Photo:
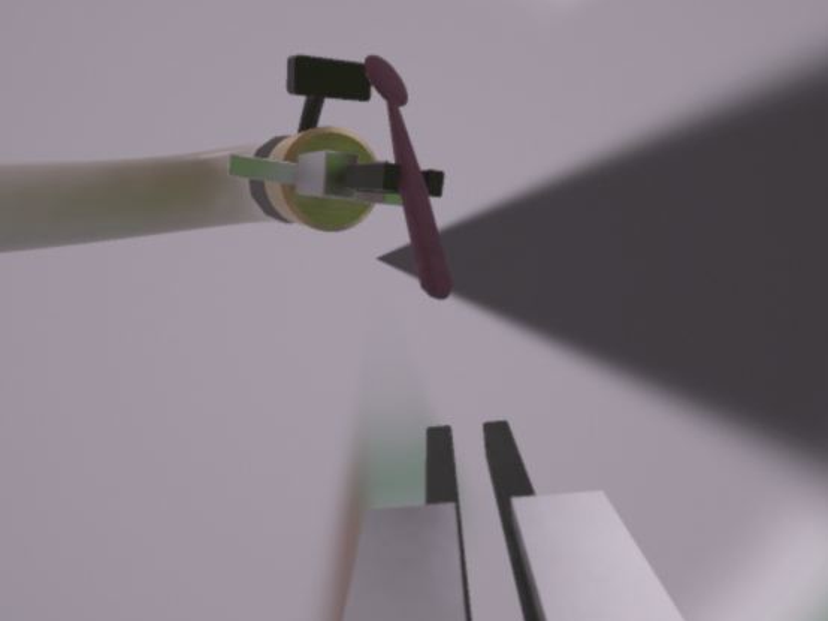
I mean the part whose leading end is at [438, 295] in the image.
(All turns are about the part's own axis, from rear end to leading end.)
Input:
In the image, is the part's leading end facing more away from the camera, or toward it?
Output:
Toward

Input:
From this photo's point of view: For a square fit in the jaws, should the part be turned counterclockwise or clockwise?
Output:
Counterclockwise

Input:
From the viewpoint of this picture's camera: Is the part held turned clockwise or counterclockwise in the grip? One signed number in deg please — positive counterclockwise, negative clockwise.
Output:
-16.0

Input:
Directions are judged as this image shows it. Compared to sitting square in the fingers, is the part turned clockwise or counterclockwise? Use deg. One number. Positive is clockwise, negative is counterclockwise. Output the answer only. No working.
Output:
16.0
